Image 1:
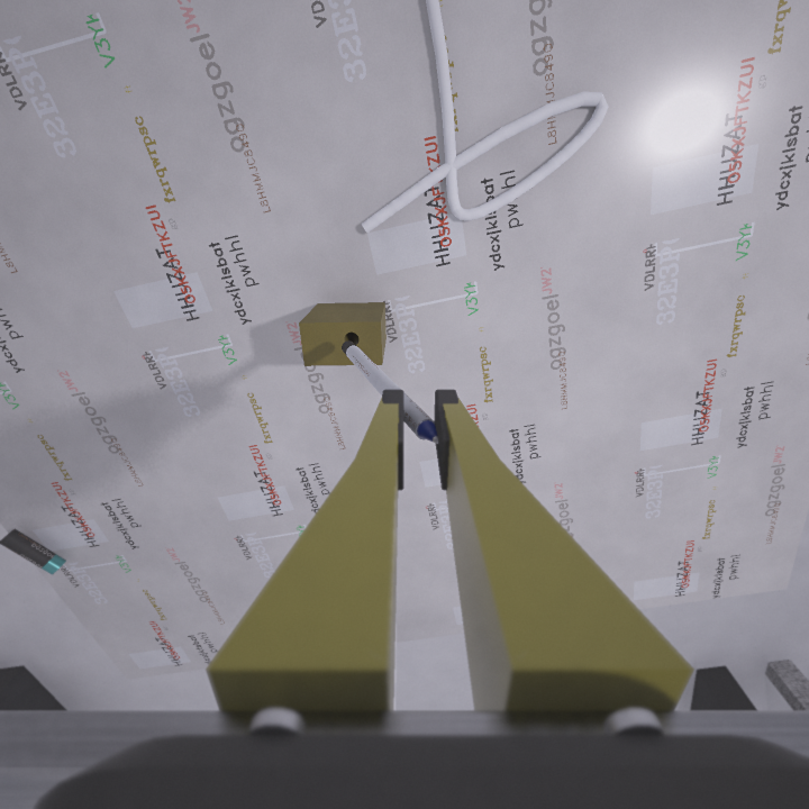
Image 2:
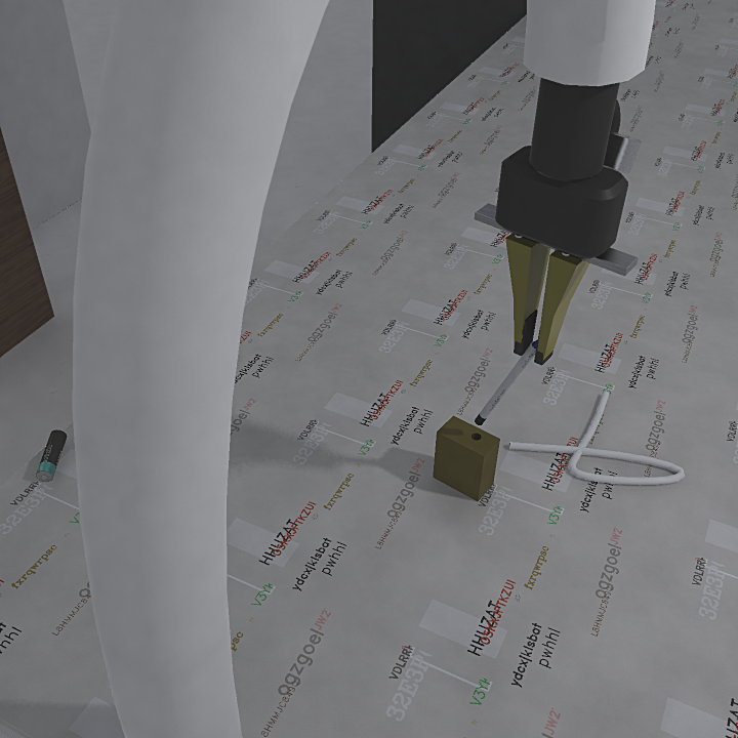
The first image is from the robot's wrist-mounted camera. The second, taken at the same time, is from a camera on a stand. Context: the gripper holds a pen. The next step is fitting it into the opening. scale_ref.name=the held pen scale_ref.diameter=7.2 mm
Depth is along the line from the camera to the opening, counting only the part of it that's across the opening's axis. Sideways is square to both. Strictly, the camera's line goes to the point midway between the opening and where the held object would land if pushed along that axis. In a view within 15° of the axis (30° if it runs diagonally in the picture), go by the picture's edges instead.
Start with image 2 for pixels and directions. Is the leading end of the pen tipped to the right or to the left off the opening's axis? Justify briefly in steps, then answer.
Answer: Leading end at [478, 422]
50 mm back along its center line: [504, 387]
If it were straight, that would be at [484, 375]
The difference has a component of 21.8 px to the right
At about 1.32 px/mm, that's 21.8 / 1.32 = 16.5 mm
Its back end leans asin(16.5 / 50) = 19° that way, so its leading end points to the left
Answer: Left
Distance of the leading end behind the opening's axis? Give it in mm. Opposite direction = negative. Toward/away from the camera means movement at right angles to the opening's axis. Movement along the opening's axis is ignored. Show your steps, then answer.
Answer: Image 2: leading end at [478, 422], opening at [476, 436]
Image 1: leading end at [347, 346], opening at [351, 339]
Let g be the gap along the axis, d the offset away from image 2's camera, and s the offset to the right in image 2
s ≈ 0.0 mm
In image 2 it looks 11.5 mm out along the axis: 0.72 g + 0.7 d = 11.5
In image 1 it looks 4.4 mm out along the axis: 0.3 g - 0.58 d - 0.76 s = 4.4
Solving: g = 15.5 mm, d = 0.4 mm
Answer: 0.4
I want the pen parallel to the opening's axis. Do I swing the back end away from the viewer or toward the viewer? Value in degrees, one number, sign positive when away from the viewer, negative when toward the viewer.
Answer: 9
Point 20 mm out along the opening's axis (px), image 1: [347, 350]
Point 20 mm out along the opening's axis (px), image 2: [478, 418]
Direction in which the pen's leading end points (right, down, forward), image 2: [-0.31, 0.58, 0.75]
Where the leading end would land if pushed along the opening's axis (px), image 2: [476, 436]
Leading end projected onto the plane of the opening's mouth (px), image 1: [351, 338]
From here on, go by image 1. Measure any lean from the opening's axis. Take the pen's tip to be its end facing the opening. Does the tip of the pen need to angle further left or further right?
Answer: Further right
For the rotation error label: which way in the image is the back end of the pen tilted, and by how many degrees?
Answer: Right, 18°
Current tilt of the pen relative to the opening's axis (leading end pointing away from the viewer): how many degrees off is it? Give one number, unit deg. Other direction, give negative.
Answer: 11
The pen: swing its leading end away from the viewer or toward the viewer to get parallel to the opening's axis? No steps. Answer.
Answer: Toward
